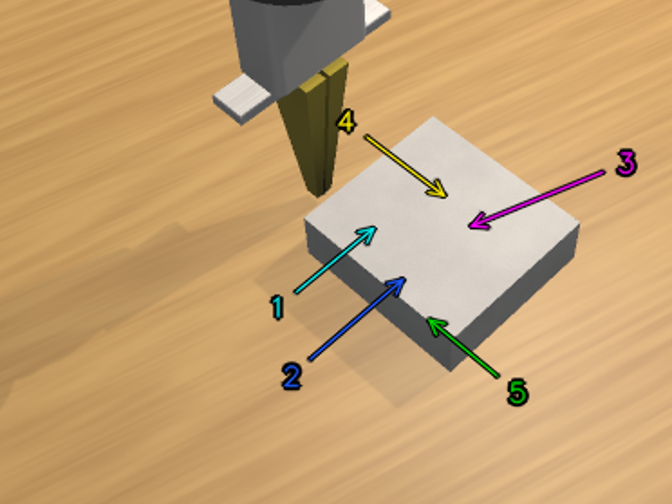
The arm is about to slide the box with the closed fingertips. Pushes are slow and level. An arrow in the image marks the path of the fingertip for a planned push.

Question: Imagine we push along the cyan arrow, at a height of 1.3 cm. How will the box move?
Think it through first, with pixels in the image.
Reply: The push goes from (296, 292) to (373, 228).
In the image, it goes mostly right.
The center of mass is at (441, 237).
The push's line passes above the center of mass.
Pushing right, above the center of mass, turns it clockwise.
Answer: It slides, and turns clockwise by about 15° (seen from above).
